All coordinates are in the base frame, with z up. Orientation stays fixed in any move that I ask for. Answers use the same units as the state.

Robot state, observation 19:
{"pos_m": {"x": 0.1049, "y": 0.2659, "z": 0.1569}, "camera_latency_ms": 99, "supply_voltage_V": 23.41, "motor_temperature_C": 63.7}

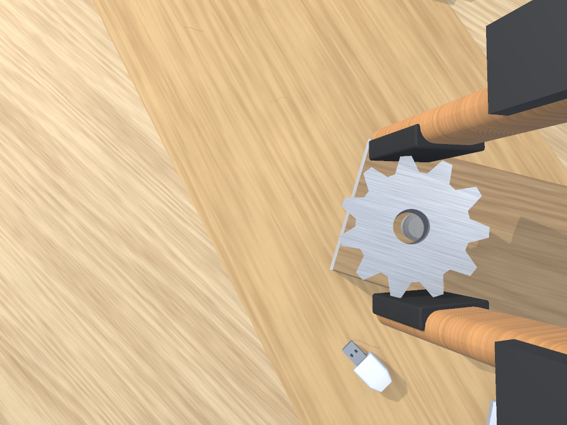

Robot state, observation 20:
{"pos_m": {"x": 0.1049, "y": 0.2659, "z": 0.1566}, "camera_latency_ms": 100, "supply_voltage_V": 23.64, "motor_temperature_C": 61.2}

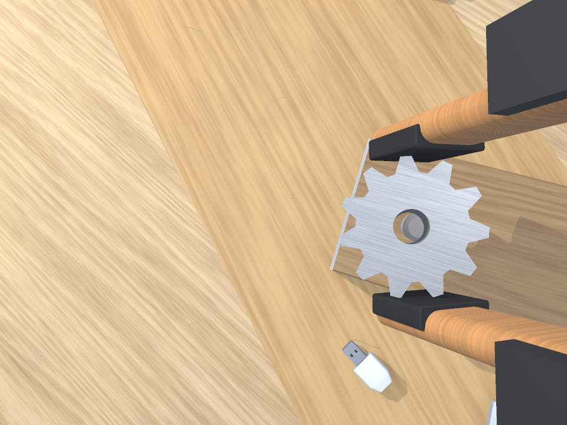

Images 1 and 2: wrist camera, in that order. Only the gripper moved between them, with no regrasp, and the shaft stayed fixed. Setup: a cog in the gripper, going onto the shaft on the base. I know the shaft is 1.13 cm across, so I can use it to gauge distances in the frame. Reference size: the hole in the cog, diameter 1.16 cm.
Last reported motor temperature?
61.2 C
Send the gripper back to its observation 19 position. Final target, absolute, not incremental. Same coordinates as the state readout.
{"x": 0.1049, "y": 0.2659, "z": 0.1569}
